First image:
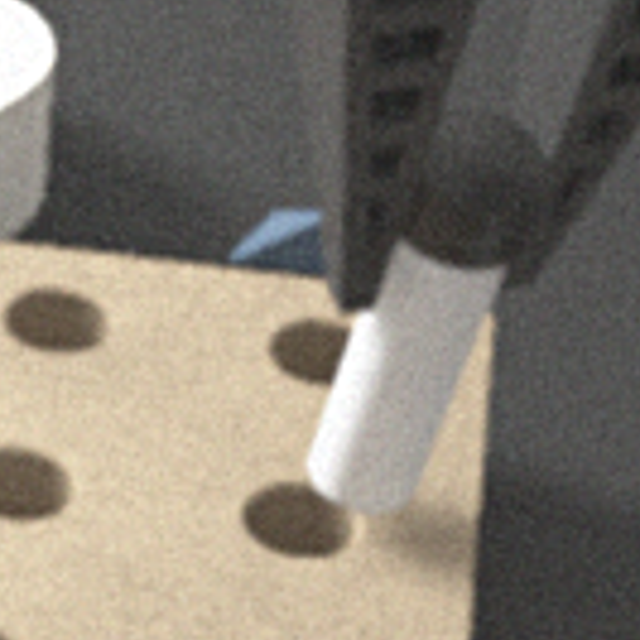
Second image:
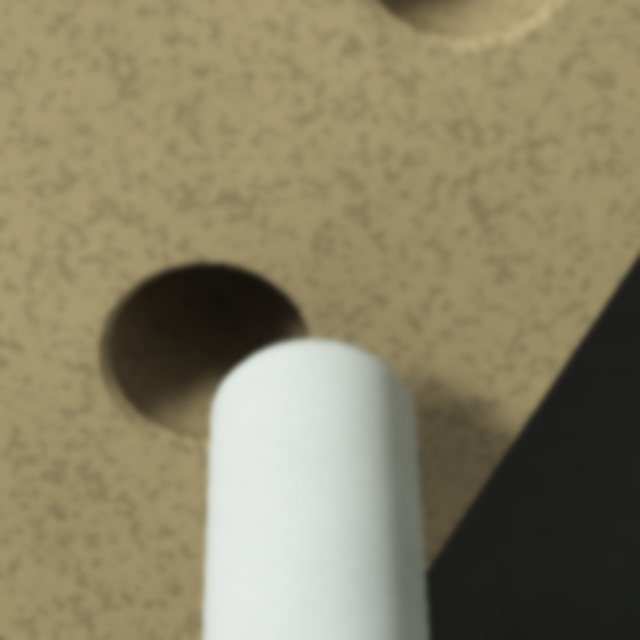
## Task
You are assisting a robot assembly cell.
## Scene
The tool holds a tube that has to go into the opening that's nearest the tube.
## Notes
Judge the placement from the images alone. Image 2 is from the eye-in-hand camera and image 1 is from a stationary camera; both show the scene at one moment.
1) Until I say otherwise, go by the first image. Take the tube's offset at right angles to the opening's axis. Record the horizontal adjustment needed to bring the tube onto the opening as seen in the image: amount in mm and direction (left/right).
6.4 mm left
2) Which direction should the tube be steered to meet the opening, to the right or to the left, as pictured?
It should be steered to the left.
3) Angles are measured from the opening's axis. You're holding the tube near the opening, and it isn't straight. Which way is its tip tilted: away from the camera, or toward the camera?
away
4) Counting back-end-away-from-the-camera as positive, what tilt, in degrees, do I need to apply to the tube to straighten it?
8 degrees
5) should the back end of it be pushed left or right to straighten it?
left
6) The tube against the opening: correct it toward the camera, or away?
toward the camera
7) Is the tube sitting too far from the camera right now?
Yes
